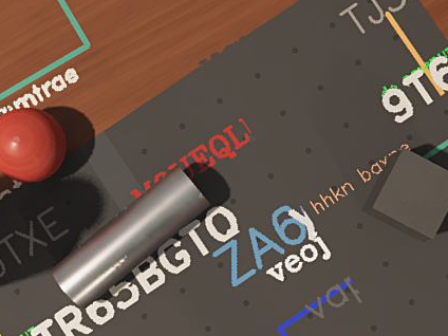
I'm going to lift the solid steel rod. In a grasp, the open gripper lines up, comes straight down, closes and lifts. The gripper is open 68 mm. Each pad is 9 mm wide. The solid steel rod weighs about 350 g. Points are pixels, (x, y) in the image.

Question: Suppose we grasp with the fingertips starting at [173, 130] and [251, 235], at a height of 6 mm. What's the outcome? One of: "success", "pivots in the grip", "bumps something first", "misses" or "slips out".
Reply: misses
